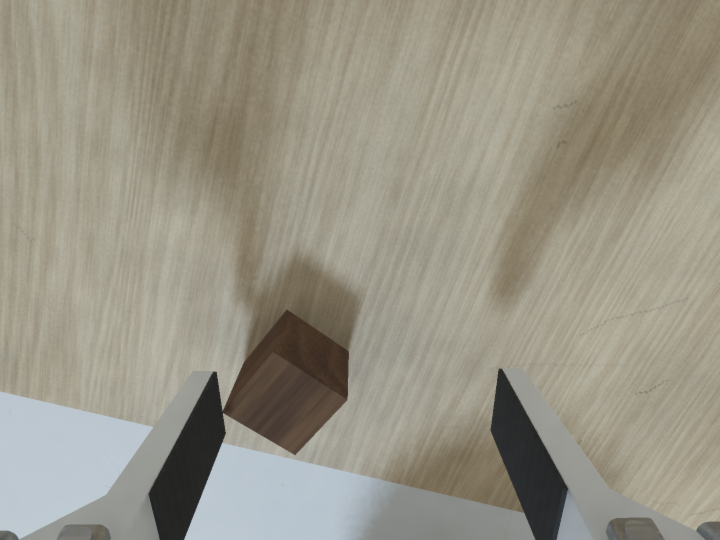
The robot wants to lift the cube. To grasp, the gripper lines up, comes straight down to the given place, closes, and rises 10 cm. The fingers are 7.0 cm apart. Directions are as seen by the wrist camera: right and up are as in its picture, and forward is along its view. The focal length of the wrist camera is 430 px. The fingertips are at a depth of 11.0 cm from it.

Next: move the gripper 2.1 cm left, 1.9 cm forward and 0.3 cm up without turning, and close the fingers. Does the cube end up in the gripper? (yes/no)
yes
